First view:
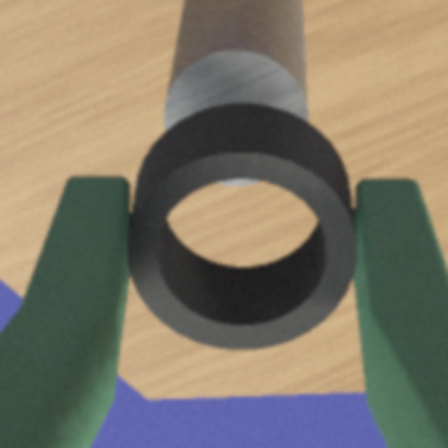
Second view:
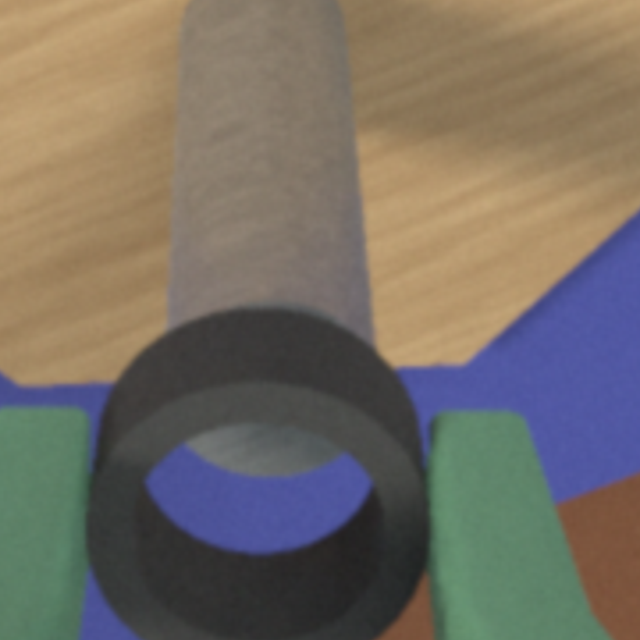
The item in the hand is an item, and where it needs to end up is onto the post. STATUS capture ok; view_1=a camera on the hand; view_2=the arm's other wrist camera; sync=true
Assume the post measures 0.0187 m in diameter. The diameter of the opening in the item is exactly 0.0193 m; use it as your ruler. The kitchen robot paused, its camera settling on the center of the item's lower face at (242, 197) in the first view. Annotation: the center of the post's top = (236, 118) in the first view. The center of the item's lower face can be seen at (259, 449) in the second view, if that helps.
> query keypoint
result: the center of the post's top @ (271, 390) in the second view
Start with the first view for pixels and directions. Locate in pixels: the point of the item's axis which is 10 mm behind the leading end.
(242, 248)

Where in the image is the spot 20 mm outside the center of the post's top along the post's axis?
(231, 193)

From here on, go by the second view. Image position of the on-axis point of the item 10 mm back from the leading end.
(258, 526)

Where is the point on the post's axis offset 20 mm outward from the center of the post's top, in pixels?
(275, 555)

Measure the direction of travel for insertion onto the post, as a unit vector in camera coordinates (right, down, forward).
[-0.02, -0.39, 0.92]

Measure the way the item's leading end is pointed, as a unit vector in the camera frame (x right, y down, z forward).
[0.00, -0.29, 0.96]

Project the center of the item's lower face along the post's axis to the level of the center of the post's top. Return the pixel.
(257, 350)

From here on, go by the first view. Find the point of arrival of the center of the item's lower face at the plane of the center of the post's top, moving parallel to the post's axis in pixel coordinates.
(245, 149)

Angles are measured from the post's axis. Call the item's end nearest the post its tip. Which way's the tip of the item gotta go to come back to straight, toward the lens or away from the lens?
Away

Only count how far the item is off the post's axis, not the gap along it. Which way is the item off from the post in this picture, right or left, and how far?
Right, 1.4 mm

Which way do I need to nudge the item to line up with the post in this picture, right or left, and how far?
Left, 1.4 mm

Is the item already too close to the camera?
No

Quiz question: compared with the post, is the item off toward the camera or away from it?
Away from it

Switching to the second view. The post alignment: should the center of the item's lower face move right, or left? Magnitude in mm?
Right, 1.1 mm

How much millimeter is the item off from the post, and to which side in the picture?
1.1 mm to the left

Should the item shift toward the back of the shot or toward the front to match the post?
Toward the back
